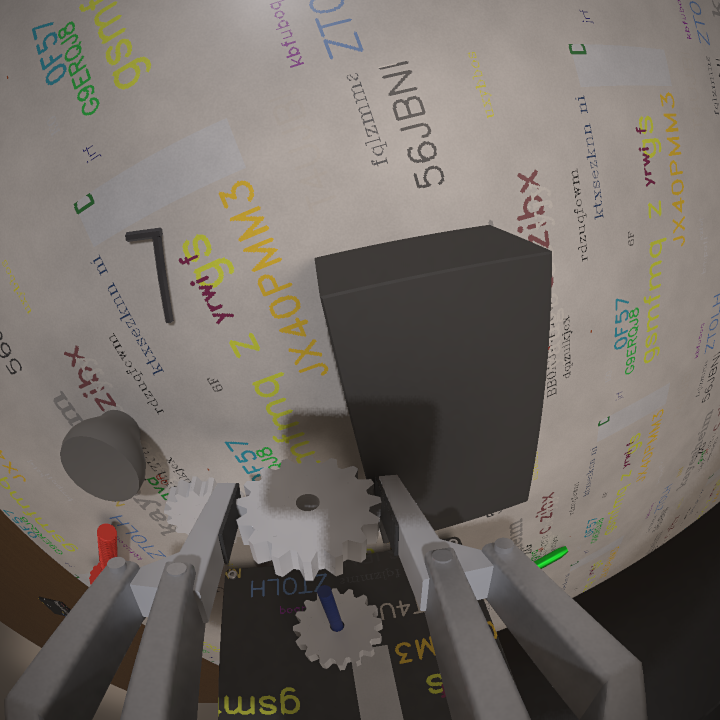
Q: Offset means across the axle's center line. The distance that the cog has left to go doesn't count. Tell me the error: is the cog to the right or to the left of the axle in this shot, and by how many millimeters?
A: To the right, 2.7 millimeters

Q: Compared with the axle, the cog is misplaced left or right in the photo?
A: Right

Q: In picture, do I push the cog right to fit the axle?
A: No

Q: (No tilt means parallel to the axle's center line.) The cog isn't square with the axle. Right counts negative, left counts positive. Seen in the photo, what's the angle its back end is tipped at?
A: -7°
